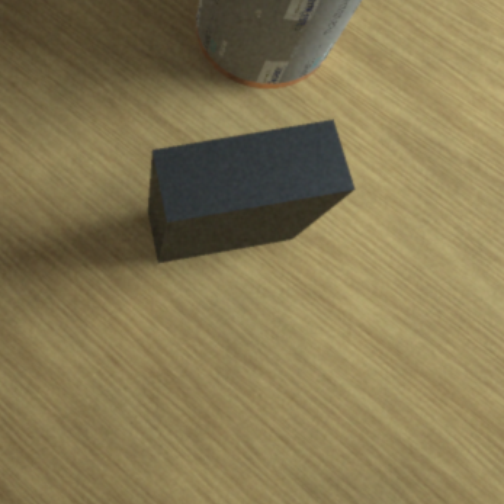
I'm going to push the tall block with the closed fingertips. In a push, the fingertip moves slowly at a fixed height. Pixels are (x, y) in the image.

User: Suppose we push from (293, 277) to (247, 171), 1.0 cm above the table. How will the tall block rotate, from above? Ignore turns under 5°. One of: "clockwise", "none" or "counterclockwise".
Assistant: counterclockwise

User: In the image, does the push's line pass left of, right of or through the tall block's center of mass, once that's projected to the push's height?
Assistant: Right of it

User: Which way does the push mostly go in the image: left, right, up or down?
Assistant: up
